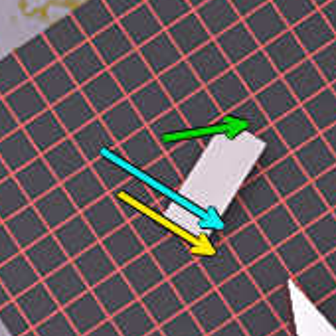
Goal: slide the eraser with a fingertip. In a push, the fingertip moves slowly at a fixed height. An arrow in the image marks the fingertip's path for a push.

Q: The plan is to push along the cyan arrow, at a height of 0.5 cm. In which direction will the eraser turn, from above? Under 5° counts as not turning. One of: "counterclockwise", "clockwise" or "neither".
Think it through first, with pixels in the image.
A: The push goes from (103, 151) to (219, 225).
In the image, it goes mostly right.
The center of mass is at (212, 184).
The push's line passes below the center of mass.
Pushing right, below the center of mass, turns it counterclockwise.
Answer: counterclockwise
